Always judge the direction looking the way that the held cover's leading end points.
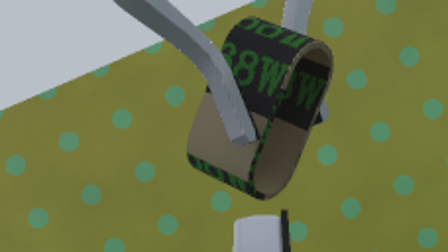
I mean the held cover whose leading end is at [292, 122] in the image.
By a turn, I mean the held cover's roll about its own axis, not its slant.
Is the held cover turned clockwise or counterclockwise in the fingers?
counterclockwise
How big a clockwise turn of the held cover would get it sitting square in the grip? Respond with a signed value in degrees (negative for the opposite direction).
19
